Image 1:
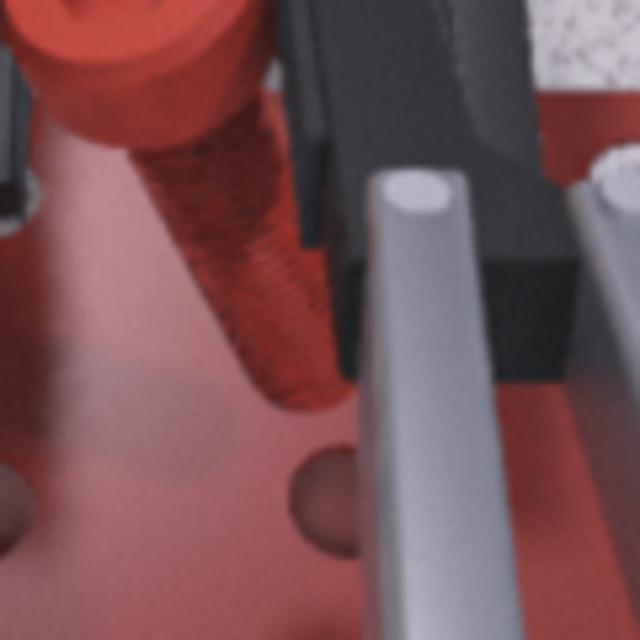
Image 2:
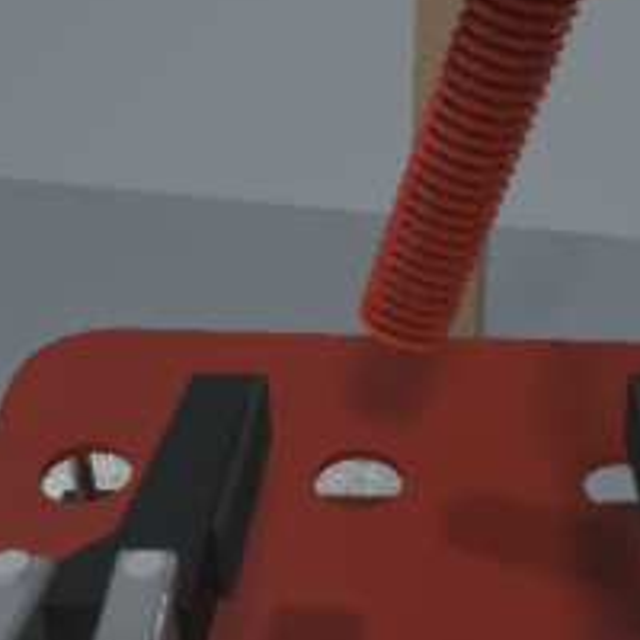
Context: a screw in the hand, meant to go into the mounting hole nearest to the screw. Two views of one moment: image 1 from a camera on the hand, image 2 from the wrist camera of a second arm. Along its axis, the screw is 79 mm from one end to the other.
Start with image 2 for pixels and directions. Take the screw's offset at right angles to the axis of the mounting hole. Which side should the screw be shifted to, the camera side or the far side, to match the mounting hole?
The far side, 2.1 mm.

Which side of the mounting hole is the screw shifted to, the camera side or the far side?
The camera side, 2.1 mm.

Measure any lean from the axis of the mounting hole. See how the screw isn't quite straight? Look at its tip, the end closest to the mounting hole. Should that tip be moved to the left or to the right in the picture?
Right

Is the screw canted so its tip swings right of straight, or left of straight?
Left

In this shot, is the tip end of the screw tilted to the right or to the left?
It's tilted to the left.

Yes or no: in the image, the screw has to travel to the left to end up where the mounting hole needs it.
Yes

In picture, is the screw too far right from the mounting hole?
Yes
